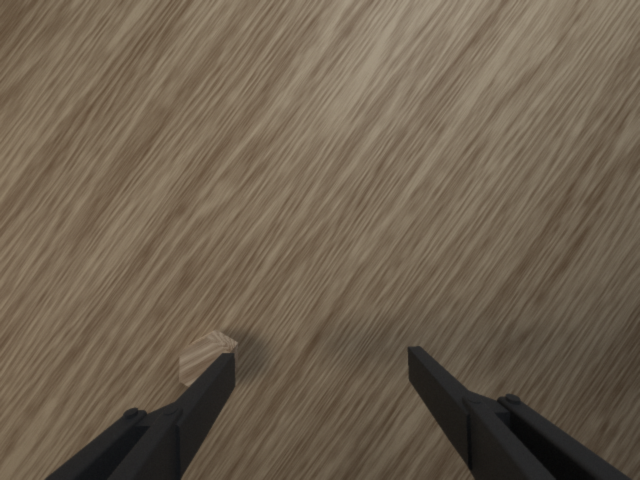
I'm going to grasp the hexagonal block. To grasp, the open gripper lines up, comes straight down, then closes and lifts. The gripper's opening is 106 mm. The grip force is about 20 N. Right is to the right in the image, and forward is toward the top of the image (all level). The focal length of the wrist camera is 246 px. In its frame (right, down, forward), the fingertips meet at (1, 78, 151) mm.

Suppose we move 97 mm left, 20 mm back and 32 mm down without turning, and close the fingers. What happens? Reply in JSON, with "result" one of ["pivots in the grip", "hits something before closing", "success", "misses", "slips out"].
{"result": "success"}

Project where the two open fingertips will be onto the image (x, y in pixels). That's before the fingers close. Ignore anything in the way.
(118, 375) and (262, 370)
